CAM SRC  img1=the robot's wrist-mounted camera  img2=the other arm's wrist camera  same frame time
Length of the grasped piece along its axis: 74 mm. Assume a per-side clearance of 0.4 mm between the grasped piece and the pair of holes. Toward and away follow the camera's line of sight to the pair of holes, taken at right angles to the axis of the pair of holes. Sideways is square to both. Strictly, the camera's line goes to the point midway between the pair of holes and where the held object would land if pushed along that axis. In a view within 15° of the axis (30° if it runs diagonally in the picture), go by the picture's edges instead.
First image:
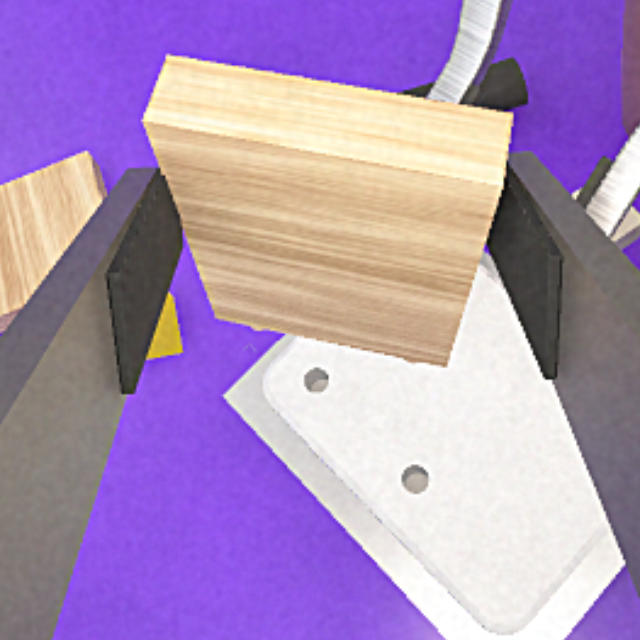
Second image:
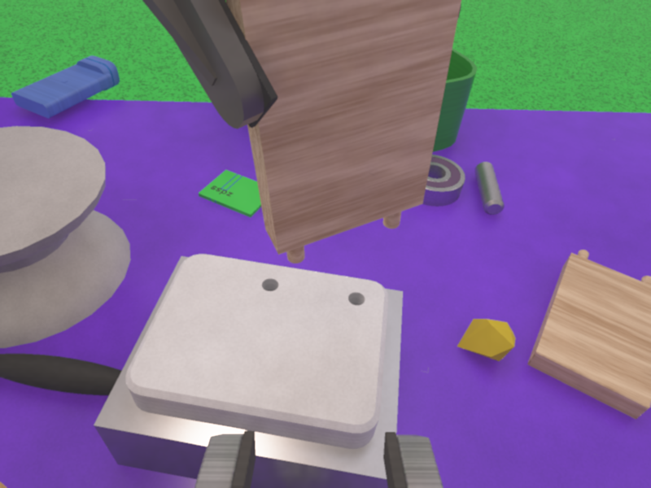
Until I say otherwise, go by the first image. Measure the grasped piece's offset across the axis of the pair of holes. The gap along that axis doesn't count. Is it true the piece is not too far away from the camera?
No
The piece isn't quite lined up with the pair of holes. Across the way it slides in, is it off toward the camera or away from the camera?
away
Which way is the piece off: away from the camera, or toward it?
away
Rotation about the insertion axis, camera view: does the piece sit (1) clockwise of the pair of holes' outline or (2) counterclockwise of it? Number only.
2
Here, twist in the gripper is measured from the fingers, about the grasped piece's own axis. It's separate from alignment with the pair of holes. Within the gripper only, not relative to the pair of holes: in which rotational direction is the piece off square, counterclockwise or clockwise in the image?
Clockwise
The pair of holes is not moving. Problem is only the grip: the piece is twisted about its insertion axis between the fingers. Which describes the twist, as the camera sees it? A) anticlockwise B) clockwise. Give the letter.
B
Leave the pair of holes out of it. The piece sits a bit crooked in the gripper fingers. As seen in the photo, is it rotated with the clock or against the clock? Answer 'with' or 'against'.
with
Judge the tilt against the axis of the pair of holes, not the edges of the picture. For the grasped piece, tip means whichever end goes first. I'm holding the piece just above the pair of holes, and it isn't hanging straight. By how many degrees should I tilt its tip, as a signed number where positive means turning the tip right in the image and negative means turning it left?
6.8°
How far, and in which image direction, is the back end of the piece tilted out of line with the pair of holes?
6.8° to the right
